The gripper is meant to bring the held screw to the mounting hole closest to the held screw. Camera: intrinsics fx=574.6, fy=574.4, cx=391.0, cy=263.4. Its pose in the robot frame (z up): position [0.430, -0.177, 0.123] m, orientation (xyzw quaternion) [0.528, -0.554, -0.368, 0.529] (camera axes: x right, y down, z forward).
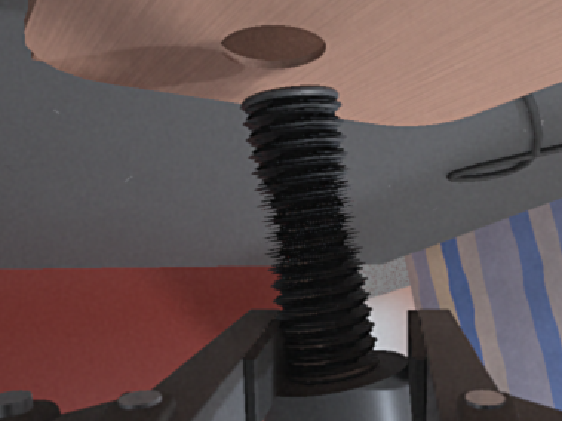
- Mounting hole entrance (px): (274, 48)
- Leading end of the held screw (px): (290, 97)
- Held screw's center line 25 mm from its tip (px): (310, 223)
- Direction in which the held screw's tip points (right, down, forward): [-0.14, -0.98, -0.09]
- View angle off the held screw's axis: 78.1 deg
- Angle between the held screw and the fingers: 86.9 deg
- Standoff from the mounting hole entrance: 9.1 mm
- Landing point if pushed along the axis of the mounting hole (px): (286, 51)
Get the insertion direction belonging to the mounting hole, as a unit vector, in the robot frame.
[0.15, -0.09, -0.98]
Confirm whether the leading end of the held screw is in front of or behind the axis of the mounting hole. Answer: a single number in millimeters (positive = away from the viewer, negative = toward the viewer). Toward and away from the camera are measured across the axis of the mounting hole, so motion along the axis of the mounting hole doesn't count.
1.4
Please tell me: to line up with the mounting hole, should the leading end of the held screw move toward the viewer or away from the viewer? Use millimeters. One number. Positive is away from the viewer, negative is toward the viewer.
-1.4
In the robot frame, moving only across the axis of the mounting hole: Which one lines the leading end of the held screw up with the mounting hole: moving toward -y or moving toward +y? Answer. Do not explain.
+y
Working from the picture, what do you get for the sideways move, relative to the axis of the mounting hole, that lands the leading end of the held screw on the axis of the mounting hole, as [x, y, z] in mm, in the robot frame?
[1.4, 2.3, 0.0]
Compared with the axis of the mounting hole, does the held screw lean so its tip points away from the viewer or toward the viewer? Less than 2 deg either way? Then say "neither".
Toward
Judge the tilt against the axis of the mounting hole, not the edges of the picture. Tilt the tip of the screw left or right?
Right
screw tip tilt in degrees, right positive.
-4.6
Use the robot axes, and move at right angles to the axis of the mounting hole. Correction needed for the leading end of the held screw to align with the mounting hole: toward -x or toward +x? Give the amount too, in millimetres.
1.4 mm +x
